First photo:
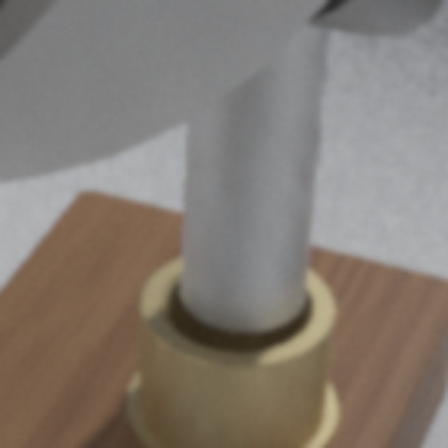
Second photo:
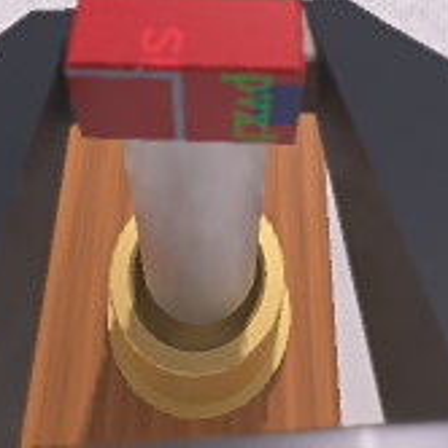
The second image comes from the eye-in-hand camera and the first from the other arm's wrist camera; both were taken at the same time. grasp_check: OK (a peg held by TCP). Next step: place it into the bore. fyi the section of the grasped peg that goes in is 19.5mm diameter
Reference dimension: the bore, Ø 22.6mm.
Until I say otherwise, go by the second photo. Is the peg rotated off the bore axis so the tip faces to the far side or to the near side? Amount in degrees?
0°
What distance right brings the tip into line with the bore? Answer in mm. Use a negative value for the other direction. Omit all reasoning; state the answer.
-0.5
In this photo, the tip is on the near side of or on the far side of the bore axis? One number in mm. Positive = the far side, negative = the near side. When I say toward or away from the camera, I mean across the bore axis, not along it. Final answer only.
1.1
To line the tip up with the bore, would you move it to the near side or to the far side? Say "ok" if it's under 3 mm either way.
ok
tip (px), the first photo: (242, 292)
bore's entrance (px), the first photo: (237, 304)
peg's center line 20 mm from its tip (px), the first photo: (249, 187)
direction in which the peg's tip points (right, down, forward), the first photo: [0.02, 0.77, 0.64]
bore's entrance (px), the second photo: (197, 271)
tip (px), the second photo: (199, 261)
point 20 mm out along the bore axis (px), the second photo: (195, 229)
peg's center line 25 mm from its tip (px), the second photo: (198, 205)
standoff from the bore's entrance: 1.6 mm
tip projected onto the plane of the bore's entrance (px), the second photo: (199, 264)
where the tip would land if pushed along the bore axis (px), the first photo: (242, 300)
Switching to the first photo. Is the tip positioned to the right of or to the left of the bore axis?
right
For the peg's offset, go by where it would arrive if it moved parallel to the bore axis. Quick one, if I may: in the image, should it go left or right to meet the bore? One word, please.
left
